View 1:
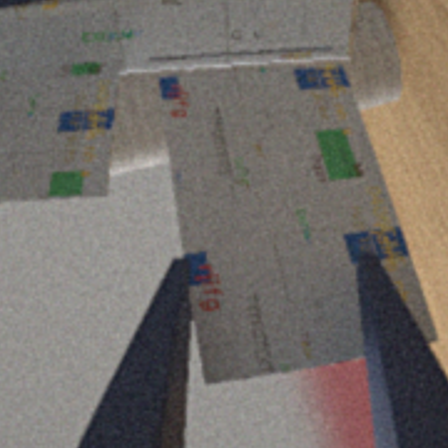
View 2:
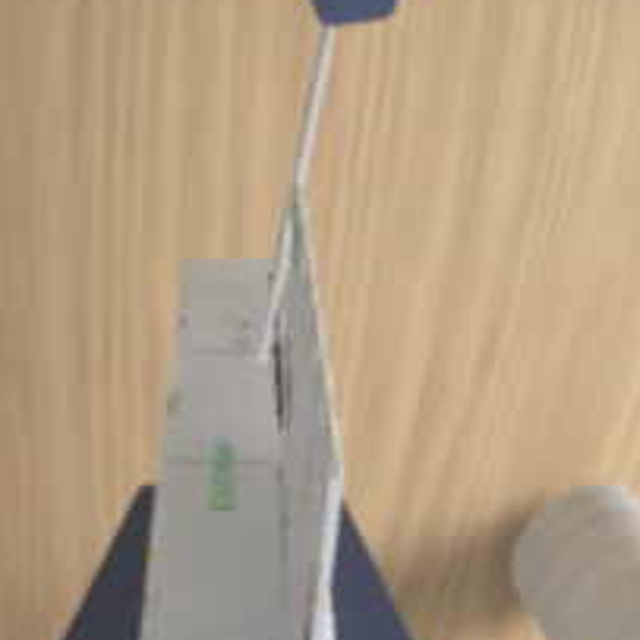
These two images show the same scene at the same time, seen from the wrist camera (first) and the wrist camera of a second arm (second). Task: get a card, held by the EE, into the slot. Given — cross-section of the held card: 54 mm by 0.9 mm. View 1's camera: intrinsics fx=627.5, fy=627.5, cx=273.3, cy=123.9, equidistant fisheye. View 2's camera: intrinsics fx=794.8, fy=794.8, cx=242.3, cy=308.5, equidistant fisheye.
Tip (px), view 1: (252, 68)
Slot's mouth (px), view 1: (242, 53)
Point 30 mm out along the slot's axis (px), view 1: (250, 122)
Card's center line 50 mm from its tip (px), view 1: (291, 222)
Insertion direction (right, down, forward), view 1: [-0.11, -0.68, 0.72]
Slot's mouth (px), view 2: (276, 338)
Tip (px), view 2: (271, 295)
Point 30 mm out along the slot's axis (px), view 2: (279, 203)
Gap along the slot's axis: 8.7 mm
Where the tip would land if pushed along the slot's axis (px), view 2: (270, 331)
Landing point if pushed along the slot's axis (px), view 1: (250, 50)
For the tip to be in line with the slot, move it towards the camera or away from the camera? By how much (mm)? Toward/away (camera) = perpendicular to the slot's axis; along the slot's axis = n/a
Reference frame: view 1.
Away, 0.8 mm
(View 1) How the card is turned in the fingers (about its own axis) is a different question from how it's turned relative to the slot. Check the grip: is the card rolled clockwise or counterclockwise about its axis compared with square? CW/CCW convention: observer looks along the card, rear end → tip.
Clockwise
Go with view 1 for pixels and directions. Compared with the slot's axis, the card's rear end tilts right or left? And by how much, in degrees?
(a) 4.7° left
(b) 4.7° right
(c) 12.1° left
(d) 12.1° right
b
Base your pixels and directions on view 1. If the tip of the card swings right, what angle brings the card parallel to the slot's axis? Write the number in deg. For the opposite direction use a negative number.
4.7
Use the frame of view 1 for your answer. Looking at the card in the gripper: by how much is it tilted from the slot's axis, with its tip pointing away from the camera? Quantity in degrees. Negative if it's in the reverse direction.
-10.4
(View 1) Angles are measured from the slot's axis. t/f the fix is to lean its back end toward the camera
true
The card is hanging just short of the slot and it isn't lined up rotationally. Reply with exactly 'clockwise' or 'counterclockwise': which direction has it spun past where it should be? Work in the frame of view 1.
clockwise
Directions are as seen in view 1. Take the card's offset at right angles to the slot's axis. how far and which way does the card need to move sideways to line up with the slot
2.5 mm left
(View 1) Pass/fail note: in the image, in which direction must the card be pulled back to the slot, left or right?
Left
